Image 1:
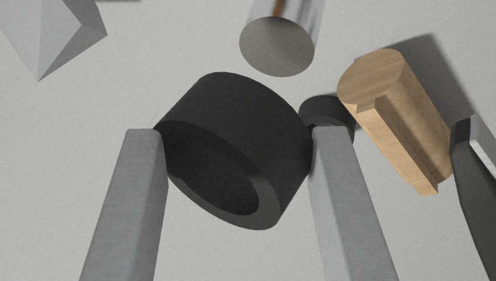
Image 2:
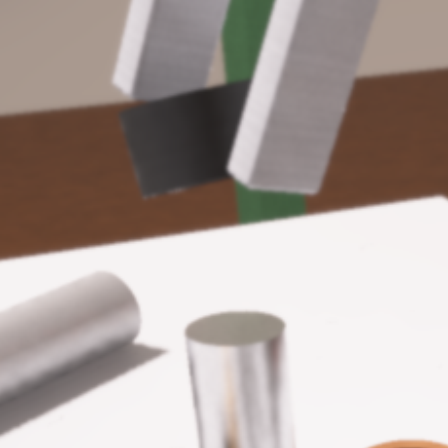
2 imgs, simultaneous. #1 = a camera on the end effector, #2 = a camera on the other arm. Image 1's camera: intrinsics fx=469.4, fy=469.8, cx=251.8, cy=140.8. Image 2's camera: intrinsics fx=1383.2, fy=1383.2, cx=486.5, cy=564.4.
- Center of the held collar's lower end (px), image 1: (251,129)
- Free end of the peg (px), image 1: (276,48)
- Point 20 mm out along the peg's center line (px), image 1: (255,117)
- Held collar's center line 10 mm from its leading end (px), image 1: (220,168)
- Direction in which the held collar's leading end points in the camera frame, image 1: [0.51, -0.67, 0.53]
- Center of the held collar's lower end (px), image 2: (225,179)
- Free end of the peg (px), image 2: (235,327)
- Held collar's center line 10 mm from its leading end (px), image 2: (207,112)
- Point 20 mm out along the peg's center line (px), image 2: (222,204)
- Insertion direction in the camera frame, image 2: [0.01, 0.86, 0.51]
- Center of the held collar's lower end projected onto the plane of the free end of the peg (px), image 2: (240,326)
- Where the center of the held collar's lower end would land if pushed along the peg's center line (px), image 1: (276,44)

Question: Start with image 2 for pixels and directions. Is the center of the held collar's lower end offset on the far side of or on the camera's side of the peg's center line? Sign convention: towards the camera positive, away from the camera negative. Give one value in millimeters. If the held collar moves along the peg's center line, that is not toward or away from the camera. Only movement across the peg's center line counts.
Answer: -0.5

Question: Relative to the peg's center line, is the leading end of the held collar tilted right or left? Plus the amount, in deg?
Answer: 10° right

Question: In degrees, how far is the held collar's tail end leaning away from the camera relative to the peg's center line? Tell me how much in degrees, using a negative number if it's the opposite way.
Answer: 15

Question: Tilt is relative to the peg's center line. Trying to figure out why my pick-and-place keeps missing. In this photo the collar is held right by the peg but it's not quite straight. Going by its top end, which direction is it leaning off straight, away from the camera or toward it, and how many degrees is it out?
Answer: Away from the camera, 15°

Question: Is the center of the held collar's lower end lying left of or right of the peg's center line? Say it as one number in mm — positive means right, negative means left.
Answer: 0.9

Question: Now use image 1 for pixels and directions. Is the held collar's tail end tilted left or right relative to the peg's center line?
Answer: Left
